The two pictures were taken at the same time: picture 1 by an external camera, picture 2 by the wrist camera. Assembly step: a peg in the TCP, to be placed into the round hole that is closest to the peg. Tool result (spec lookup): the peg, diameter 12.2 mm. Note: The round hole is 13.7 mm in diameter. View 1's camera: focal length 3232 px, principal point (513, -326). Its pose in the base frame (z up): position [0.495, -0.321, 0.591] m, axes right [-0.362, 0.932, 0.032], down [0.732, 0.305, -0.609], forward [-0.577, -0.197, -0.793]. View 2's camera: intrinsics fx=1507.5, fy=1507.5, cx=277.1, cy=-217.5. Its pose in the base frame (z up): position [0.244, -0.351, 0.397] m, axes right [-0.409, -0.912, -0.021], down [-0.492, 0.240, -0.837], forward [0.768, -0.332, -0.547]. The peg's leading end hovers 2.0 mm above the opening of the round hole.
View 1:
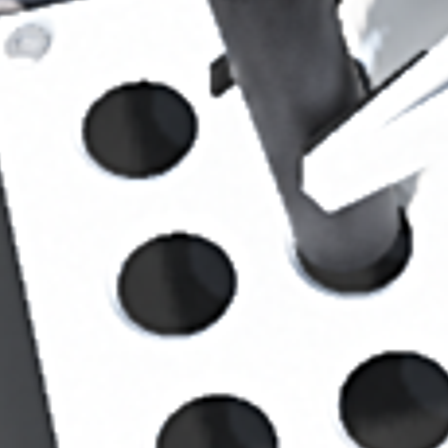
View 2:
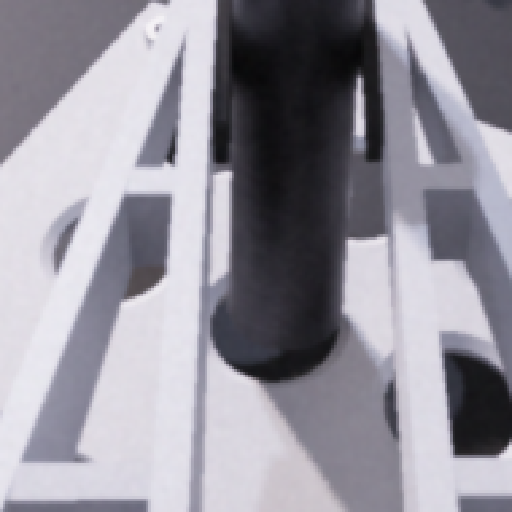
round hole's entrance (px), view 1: (354, 235)
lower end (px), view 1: (345, 221)
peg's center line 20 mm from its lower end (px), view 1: (319, 143)
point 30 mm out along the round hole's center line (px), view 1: (353, 101)
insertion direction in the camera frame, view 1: [-0.03, 0.61, 0.79]
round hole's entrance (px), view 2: (274, 319)
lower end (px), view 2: (285, 305)
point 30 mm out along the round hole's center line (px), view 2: (267, 116)
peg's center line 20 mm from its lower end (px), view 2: (291, 153)
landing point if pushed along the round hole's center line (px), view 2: (286, 317)
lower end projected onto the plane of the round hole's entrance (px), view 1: (345, 229)
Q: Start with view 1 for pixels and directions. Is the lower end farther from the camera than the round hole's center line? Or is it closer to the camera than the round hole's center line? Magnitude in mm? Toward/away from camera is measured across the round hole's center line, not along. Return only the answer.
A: 0.8 mm farther
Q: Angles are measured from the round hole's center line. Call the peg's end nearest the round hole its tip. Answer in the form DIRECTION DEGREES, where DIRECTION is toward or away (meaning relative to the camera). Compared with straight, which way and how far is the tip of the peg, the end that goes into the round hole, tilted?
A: away 3
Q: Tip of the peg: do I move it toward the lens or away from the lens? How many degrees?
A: Toward the lens, 3°
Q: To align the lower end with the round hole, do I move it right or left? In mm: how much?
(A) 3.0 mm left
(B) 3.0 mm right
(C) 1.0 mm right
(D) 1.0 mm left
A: C
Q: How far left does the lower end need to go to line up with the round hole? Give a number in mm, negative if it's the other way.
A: -1.0
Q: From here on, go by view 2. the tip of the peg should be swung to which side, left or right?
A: right
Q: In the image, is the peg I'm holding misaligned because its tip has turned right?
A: No
